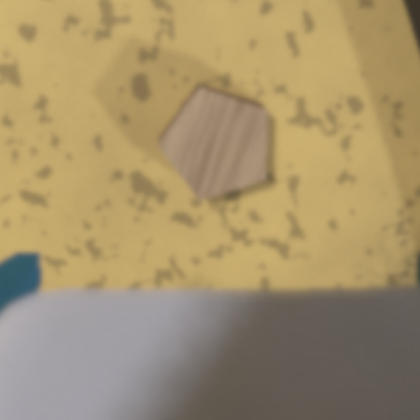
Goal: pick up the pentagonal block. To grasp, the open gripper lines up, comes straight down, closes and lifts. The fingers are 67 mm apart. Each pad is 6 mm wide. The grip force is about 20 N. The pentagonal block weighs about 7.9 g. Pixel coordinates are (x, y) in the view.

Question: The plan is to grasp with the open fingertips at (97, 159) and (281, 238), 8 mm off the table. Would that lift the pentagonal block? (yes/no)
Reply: no
